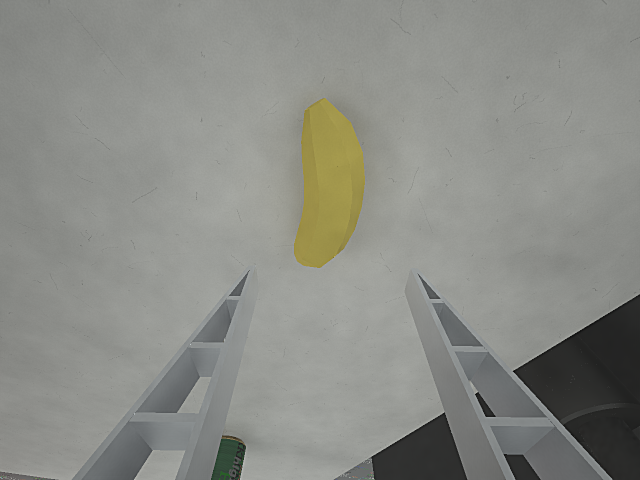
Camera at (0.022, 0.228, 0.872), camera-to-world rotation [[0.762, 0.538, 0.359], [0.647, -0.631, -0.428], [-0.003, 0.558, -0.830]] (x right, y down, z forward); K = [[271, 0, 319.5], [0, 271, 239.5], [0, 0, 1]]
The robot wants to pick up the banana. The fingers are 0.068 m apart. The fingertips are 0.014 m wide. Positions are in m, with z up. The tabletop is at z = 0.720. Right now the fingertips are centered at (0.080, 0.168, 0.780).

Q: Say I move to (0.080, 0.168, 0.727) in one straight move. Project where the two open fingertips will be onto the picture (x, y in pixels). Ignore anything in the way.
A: (274, 219) and (384, 221)

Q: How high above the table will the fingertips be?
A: 0.007 m

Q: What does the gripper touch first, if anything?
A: Nothing

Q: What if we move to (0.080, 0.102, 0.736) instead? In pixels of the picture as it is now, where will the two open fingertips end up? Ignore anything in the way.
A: (217, 289) and (316, 291)

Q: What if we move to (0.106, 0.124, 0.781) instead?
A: (253, 347) and (376, 349)

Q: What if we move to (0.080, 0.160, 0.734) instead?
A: (265, 233) and (377, 235)

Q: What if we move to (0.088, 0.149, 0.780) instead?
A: (250, 307) and (388, 309)
